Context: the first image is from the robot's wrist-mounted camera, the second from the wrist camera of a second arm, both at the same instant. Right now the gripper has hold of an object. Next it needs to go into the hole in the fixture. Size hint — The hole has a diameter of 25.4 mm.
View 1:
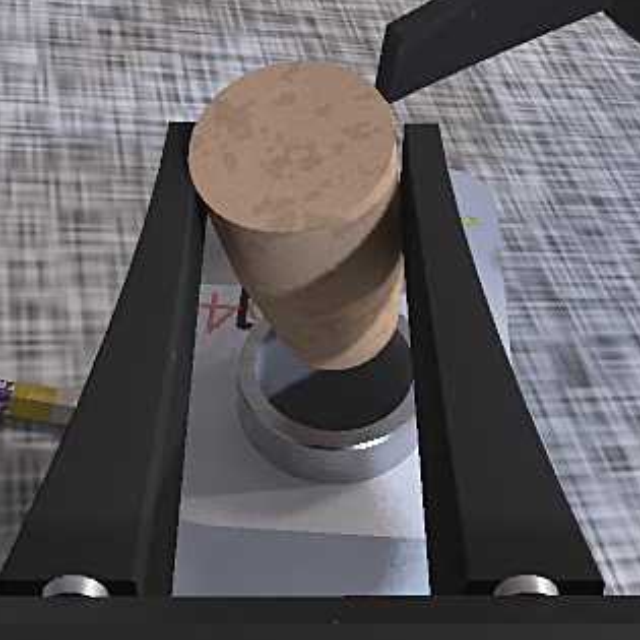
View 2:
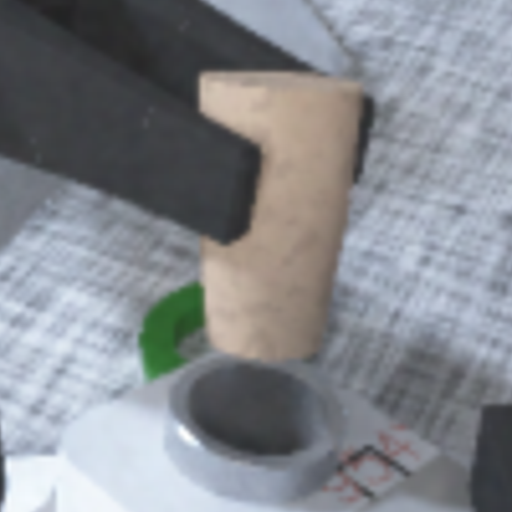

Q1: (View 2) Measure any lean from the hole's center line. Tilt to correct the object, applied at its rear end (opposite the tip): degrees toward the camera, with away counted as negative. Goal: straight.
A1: 15.4°
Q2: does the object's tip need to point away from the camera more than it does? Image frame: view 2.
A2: yes
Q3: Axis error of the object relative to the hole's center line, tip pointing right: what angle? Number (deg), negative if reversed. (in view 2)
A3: 7.3
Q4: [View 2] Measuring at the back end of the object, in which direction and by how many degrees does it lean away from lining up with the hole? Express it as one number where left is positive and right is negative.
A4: +7.3°
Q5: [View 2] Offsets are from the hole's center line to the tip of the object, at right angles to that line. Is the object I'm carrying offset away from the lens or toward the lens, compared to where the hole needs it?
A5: It's offset away from the lens.
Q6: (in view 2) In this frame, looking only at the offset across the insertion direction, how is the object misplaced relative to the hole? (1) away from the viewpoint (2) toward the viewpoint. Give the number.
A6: 1
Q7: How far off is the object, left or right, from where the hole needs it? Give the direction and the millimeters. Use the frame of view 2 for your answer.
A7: 1 mm left
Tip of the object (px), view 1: (336, 310)
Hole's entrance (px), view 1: (334, 363)
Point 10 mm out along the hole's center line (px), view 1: (335, 319)
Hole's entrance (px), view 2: (258, 408)
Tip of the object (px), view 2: (264, 340)
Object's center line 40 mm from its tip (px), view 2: (279, 103)
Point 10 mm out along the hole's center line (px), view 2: (268, 362)
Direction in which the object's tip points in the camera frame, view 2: [-0.06, 0.97, 0.25]
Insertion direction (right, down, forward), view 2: [-0.16, 0.85, 0.50]
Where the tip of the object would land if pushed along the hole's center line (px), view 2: (251, 404)
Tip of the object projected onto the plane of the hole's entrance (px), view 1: (335, 371)
